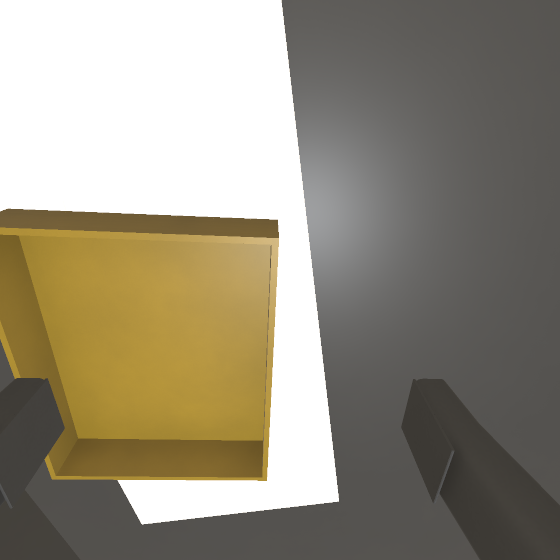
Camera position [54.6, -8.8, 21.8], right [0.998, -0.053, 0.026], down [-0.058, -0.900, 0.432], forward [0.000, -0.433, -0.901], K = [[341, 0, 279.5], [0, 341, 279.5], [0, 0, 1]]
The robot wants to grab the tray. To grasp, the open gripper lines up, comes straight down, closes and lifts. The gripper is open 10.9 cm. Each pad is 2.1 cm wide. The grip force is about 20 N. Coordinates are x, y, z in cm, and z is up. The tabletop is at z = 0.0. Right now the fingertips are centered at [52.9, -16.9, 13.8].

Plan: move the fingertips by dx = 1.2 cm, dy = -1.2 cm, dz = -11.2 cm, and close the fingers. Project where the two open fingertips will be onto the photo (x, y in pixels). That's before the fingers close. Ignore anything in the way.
[184, 279] and [358, 282]

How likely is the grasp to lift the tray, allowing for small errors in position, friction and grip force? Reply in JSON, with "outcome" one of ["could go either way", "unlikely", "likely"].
{"outcome": "likely"}

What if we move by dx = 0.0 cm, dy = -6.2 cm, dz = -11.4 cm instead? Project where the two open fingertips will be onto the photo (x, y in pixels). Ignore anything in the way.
[180, 345] and [338, 346]

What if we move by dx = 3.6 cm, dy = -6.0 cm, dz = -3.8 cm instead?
[217, 431] and [439, 431]
